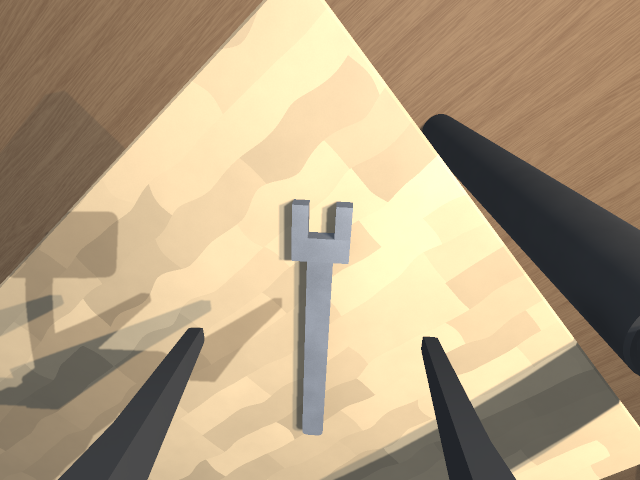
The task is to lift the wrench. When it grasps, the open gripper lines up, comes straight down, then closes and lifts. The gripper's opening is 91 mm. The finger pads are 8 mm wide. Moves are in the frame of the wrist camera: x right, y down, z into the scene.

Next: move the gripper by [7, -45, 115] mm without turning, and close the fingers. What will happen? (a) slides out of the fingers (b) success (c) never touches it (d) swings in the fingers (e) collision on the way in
d

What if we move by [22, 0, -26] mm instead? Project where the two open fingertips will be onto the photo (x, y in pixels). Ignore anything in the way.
[242, 351] and [504, 362]

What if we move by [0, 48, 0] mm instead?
[203, 446] and [421, 458]

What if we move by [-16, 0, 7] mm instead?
[172, 329] and [379, 337]

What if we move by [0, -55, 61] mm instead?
[234, 212] and [392, 216]

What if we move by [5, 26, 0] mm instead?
[216, 395] and [434, 405]

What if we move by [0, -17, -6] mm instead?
[199, 294] and [425, 302]

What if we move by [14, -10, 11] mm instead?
[242, 305] and [447, 313]

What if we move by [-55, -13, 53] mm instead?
[134, 286] and [296, 292]
